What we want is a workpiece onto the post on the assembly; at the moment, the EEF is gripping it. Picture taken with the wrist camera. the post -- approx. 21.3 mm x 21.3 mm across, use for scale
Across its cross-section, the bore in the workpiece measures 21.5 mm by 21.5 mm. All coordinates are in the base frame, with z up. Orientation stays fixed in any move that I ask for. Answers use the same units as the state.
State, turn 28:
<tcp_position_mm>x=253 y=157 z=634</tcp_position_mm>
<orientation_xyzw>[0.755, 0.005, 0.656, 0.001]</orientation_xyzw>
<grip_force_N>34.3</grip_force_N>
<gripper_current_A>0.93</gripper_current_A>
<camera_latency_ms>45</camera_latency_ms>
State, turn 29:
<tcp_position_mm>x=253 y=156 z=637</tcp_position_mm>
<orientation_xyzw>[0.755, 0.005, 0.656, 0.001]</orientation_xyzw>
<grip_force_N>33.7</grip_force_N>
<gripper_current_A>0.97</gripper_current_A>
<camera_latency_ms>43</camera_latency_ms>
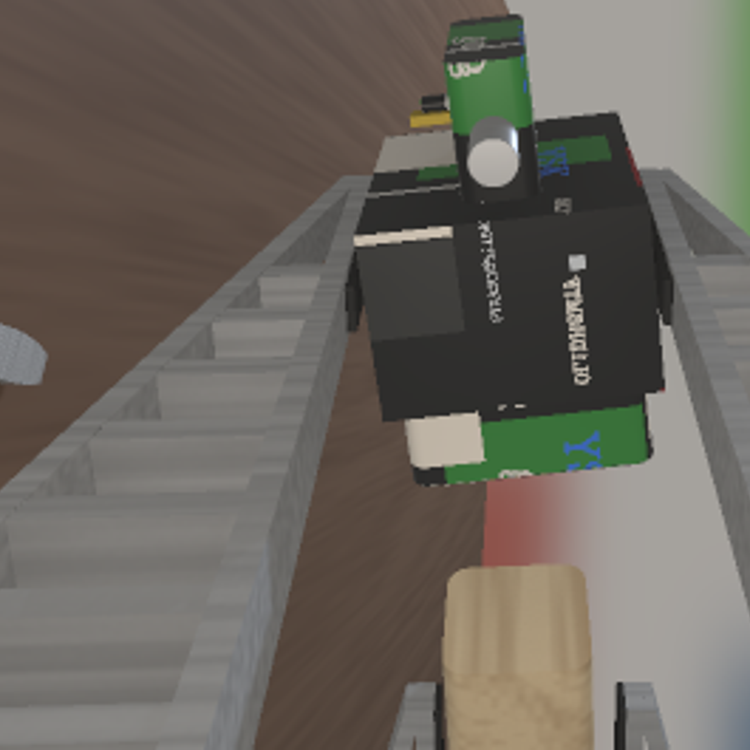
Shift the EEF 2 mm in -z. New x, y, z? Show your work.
Now at x=253 y=156 z=637
Move by x=0 y=0 z=-2
x: 253 + 0 = 253
y: 156 + 0 = 156
z: 637 - 2 = 635
Final answer: x=253 y=156 z=635
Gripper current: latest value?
0.97 A
